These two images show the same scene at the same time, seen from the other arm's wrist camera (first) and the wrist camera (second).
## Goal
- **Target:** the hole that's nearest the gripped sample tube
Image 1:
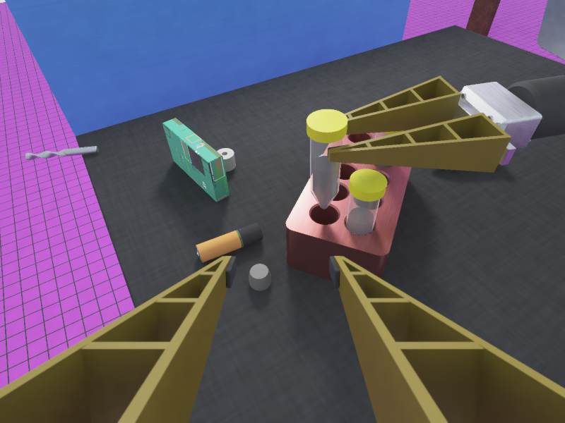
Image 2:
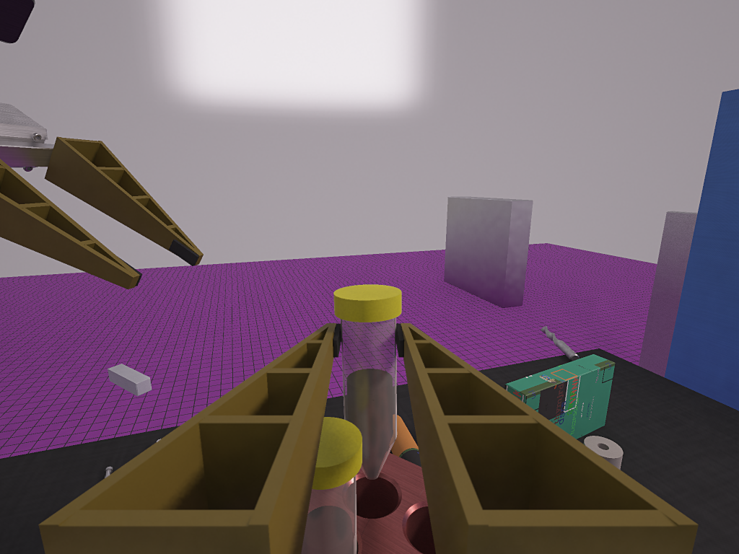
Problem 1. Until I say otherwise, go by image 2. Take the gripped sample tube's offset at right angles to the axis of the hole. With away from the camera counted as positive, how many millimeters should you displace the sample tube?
-1.2 mm
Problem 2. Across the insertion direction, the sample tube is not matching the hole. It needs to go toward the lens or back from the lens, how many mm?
Toward the lens, 1.2 mm.
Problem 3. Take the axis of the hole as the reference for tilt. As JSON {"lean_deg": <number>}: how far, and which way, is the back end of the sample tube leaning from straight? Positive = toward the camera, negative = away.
{"lean_deg": -2.6}
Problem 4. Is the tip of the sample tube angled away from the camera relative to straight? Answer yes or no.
no
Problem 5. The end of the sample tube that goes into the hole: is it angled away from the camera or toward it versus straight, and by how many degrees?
Toward the camera, 2.6°
